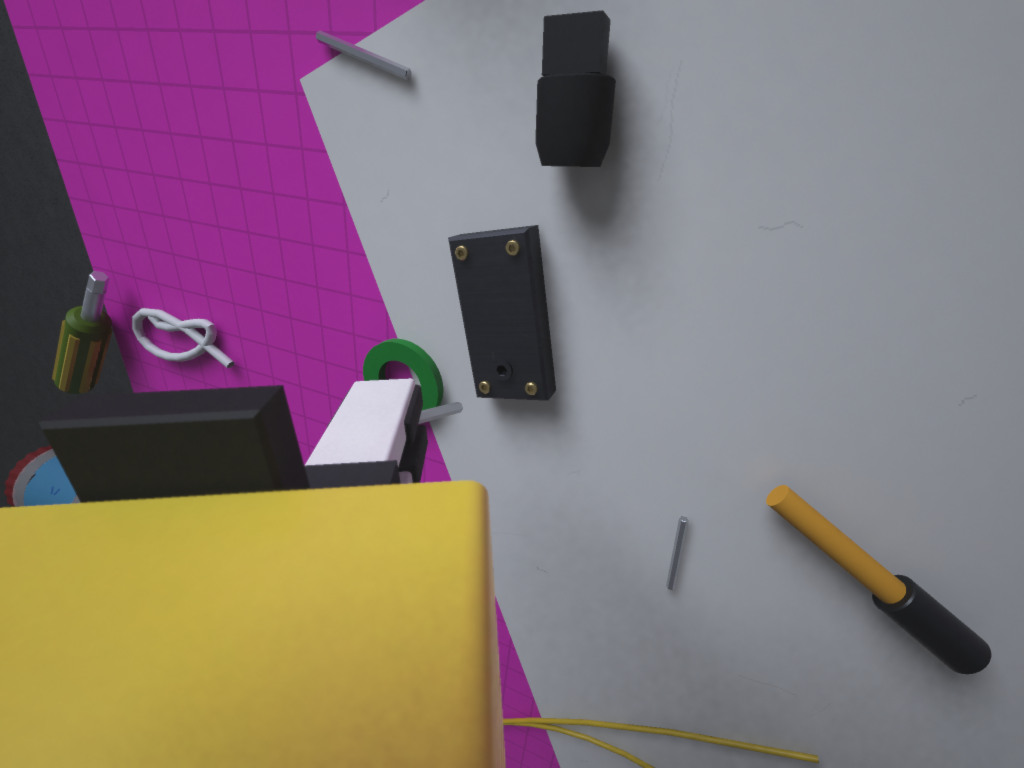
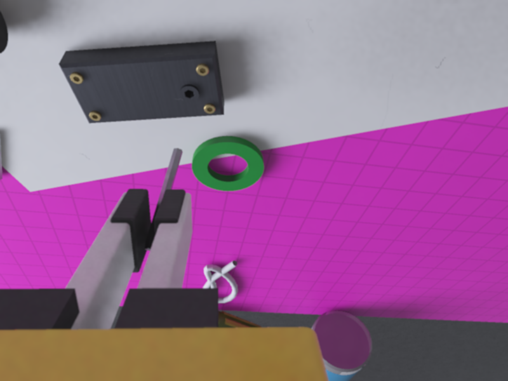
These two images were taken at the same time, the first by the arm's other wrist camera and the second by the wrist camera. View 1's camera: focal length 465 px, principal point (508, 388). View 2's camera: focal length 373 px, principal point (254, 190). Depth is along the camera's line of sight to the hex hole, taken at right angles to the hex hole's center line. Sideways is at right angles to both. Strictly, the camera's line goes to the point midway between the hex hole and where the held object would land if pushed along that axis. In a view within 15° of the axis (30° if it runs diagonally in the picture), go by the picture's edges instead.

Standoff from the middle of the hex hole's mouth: 0.033 m
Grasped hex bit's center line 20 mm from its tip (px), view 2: (163, 201)
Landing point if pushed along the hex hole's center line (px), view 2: (186, 93)
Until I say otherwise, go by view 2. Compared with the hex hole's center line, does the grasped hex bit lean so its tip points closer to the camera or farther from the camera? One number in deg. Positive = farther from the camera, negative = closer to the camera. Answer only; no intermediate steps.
-19.7
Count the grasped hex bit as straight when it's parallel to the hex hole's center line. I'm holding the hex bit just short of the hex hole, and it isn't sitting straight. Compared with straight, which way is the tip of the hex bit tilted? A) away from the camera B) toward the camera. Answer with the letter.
B
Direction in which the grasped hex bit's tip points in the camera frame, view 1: [0.64, -0.16, 0.75]
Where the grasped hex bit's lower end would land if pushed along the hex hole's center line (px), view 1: (502, 367)
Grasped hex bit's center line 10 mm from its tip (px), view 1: (435, 413)
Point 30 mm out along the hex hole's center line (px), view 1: (464, 405)
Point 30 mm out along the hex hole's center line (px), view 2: (182, 144)
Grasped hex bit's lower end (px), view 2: (178, 149)
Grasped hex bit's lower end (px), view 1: (459, 406)
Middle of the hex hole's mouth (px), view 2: (189, 94)
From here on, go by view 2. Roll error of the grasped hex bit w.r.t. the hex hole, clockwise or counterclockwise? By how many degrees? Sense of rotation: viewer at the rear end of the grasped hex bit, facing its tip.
Unclear from this view: somewhere between 12.0 degrees clockwise and 15.0 degrees counterclockwise. A closer look or another angle would help.
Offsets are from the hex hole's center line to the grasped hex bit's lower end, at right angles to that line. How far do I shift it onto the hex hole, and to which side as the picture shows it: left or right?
1 mm to the right
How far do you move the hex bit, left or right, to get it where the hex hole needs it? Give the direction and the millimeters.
1 mm right
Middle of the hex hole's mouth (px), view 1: (501, 370)
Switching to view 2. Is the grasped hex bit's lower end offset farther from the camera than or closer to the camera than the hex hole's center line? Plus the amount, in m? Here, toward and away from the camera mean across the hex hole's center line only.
0.000 m
